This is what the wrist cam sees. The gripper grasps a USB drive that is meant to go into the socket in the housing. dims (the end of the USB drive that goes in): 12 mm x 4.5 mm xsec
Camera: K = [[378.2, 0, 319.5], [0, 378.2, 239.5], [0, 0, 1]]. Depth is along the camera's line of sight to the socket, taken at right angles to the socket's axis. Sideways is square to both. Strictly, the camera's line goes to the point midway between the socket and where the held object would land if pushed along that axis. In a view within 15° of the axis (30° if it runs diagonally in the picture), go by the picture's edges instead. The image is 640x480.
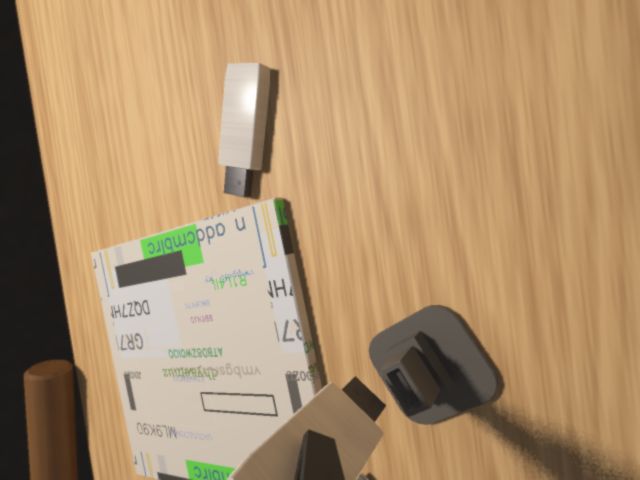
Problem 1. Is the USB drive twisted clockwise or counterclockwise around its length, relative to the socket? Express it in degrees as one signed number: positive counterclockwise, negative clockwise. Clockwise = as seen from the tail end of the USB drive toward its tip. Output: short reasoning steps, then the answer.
Across its tip, its midline runs from (351, 380) to (382, 410)
Matched to the socket, that would run from (356, 376) to (377, 413)
So it's rolled about 20° counterclockwise
So: 20
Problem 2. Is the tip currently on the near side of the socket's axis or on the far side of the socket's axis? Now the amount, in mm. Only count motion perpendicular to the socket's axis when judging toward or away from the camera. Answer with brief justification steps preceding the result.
Tip at (366, 395), socket at (403, 389)
Gap along the axis ≈ 7.6 mm
Pushed straight in, it lands at (376, 384)
Its miss has a component of 14.2 px to the far side
Scale that way ≈ 2.78 px/mm
Offset = 14.2 / 2.78 = 5.1 mm
So: 5.1 mm to the far side
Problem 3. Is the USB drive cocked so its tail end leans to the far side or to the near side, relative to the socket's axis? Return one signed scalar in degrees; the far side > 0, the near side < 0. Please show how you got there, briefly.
If it were straight, the USB drive would be seen about 36° from end-on
It's seen about 34° from end-on
Its tail end leans 36 - 34 = 2° to the near side, so its tip points to the far side
So: -2
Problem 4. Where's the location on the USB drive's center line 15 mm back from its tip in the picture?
(345, 419)
